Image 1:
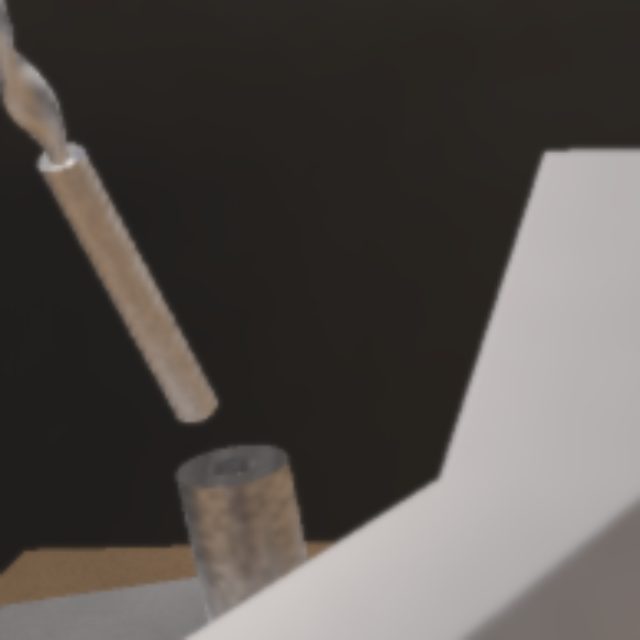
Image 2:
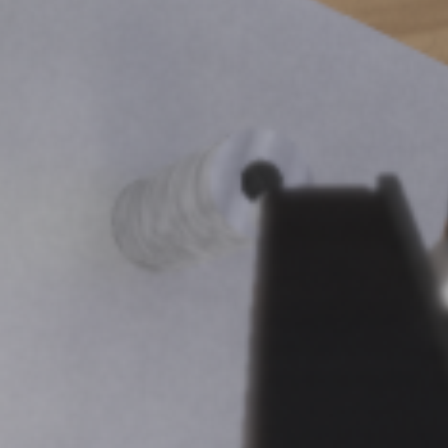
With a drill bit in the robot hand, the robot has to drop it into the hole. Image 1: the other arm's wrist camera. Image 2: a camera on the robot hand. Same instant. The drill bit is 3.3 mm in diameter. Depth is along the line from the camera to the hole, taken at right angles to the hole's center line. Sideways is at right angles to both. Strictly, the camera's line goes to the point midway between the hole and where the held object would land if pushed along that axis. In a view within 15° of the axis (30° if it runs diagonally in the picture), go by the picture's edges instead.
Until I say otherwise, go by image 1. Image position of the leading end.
(198, 411)

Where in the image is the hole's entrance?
(232, 465)

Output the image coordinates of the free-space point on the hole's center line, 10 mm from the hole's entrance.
(209, 353)

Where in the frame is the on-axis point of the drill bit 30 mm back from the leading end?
(28, 99)

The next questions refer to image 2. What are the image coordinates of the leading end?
(271, 215)

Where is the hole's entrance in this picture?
(262, 183)

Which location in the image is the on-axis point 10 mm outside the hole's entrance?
(321, 159)

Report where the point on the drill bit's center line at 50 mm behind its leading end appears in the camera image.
(439, 272)

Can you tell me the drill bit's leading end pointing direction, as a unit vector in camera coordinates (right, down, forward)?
[-0.01, -0.01, 1.00]

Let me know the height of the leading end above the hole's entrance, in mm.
6.8 mm

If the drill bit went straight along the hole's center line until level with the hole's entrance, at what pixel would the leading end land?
(233, 229)

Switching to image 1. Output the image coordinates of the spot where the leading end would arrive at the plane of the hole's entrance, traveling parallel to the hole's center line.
(215, 488)

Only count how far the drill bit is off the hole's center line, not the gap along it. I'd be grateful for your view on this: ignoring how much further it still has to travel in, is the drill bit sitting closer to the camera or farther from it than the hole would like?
closer

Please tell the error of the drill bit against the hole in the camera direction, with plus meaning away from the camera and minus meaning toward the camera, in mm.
-4.2 mm

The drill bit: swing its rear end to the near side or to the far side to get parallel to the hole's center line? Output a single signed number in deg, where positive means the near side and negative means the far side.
-17

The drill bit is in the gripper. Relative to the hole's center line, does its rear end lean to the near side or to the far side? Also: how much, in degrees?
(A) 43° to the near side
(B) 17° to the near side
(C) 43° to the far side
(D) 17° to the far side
B

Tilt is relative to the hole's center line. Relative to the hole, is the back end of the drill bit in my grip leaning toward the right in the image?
No

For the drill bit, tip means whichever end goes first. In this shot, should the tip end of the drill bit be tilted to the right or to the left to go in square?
It should be tilted to the left.

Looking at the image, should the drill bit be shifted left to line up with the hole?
No

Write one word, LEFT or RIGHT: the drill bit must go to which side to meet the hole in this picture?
RIGHT
